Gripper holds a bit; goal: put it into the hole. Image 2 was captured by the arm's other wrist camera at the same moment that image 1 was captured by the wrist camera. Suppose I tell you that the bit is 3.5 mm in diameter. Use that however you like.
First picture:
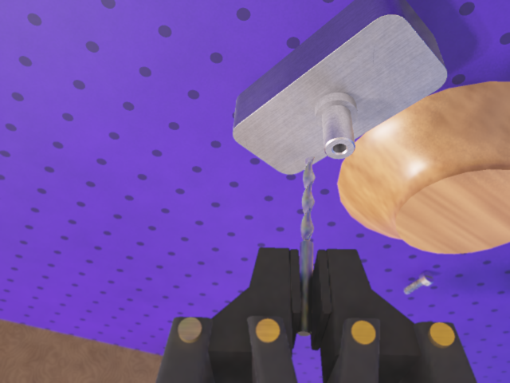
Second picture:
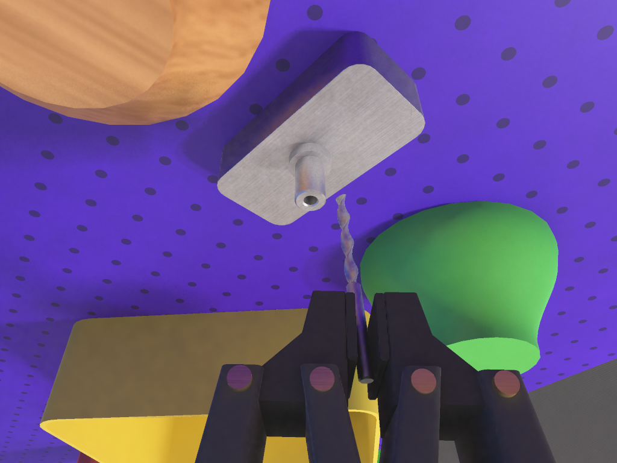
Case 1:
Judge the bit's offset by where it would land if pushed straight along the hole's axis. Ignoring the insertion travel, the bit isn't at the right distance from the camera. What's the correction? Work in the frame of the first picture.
Bring it closer to the camera.
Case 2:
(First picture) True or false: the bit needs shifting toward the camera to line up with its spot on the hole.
True
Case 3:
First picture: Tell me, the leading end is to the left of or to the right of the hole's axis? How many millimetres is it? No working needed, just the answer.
Left, 9.0 mm
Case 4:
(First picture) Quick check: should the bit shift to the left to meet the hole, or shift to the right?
It should shift to the right.
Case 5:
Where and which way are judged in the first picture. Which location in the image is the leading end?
(309, 158)
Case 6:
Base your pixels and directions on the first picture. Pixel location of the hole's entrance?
(339, 149)
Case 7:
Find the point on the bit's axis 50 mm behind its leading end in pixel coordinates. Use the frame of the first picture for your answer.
(304, 319)
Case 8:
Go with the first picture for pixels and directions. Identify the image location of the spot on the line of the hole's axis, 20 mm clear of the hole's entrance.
(345, 203)
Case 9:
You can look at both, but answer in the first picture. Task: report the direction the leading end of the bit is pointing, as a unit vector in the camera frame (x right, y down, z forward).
[0.10, -0.78, 0.62]
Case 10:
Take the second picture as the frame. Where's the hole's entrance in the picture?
(310, 201)
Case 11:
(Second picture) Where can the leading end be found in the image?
(340, 197)
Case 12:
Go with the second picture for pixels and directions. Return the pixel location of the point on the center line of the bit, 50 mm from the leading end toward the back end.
(364, 365)
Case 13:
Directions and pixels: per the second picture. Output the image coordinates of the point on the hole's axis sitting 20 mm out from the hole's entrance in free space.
(310, 257)
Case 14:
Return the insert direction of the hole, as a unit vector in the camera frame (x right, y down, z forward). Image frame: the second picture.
[0.00, -0.78, 0.63]
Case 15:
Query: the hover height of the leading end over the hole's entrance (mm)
1.3 mm
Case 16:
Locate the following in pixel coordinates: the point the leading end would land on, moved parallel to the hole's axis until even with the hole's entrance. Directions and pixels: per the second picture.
(340, 193)
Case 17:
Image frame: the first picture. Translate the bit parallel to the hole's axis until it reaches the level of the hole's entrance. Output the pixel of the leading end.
(309, 155)
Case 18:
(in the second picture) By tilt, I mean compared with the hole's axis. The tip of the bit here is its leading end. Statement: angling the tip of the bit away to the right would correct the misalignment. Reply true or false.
true
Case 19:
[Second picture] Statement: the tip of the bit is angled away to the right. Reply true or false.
false
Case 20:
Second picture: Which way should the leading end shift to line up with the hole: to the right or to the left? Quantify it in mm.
Left, 8.8 mm
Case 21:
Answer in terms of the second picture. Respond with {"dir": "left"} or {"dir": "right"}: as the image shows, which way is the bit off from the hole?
{"dir": "right"}
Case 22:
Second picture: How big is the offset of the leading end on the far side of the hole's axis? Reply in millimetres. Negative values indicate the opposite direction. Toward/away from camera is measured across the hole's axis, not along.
-2.7
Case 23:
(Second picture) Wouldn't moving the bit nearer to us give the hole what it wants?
No
